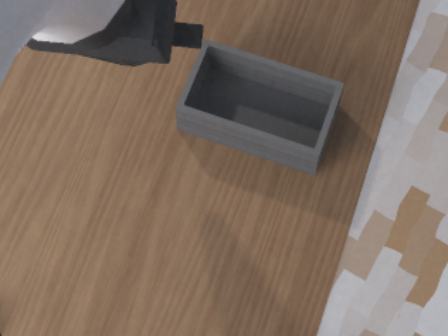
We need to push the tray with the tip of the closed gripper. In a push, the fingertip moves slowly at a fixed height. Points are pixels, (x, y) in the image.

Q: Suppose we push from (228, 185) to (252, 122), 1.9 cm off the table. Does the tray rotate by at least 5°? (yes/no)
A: no
